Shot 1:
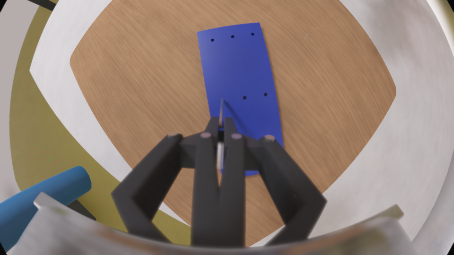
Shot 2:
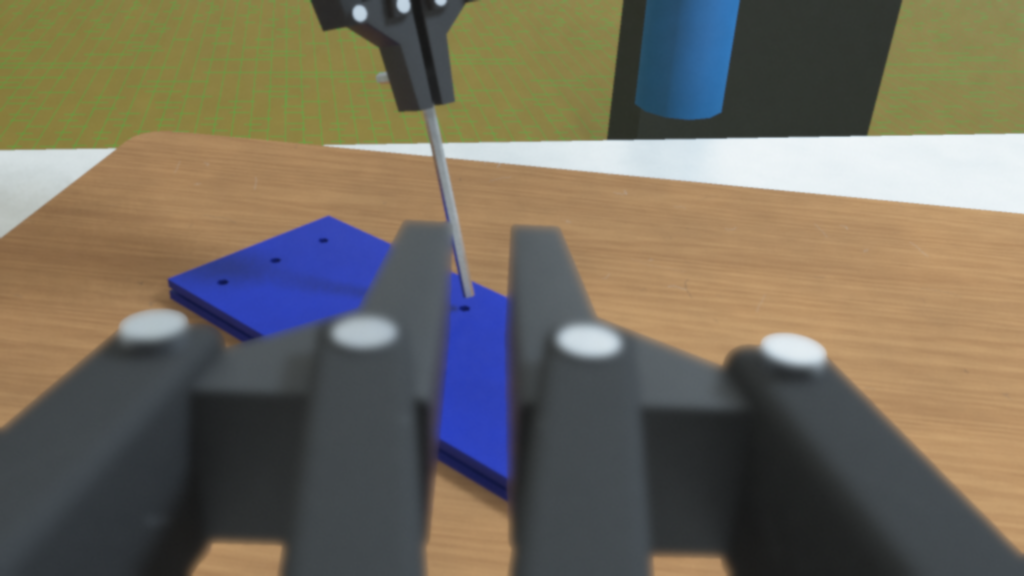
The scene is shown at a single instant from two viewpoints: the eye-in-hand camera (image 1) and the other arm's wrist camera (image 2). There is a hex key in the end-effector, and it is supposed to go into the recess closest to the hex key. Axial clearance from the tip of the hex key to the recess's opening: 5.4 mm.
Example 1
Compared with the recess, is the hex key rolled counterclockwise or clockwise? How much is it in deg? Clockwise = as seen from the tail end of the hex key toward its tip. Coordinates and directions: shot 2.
Hard to tell from this view: probably between 35° clockwise and 5° counterclockwise. A closer look or another angle would help.

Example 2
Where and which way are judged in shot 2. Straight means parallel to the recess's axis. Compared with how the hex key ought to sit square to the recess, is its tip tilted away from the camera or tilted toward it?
Toward it

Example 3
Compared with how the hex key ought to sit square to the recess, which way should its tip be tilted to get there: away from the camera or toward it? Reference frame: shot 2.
Away from the camera

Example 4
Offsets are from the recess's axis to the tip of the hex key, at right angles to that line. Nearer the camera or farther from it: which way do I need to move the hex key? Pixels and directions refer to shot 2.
Farther from it.

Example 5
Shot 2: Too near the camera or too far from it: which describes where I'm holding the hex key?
Too near the camera.

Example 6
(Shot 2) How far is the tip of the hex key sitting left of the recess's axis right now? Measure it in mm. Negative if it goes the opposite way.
-1.3

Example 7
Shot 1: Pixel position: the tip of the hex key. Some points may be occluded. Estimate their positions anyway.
[222, 99]

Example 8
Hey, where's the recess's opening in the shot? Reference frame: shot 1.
[223, 101]

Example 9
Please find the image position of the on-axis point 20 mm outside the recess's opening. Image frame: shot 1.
[222, 100]

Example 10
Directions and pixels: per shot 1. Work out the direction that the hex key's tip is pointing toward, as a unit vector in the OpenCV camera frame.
[-0.01, -0.42, 0.91]

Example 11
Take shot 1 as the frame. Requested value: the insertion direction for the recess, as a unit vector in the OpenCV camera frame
[0.03, -0.11, 0.99]

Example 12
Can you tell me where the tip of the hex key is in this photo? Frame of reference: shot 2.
[468, 296]

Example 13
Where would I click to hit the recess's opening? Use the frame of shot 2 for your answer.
[464, 308]

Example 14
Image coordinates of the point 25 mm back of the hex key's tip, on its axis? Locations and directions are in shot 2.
[453, 225]

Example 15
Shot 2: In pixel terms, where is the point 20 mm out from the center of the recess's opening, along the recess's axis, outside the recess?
[466, 256]

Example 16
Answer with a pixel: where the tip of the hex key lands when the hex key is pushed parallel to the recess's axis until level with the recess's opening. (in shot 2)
[468, 310]

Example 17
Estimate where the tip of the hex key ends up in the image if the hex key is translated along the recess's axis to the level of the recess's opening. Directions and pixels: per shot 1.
[223, 99]

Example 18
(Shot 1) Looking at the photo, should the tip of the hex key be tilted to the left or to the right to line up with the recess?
To the right.

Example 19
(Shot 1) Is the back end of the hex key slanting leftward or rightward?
It slants rightward.
